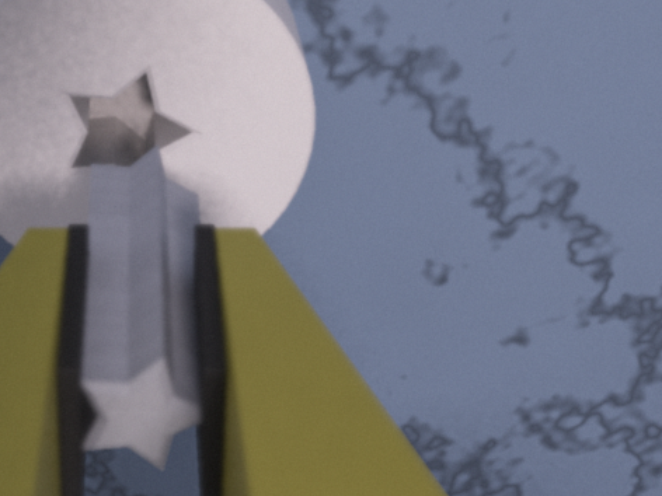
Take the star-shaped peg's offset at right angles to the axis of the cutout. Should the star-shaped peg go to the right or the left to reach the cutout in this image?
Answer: The left
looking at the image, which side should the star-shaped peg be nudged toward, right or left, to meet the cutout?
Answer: left
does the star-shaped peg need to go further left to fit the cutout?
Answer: yes
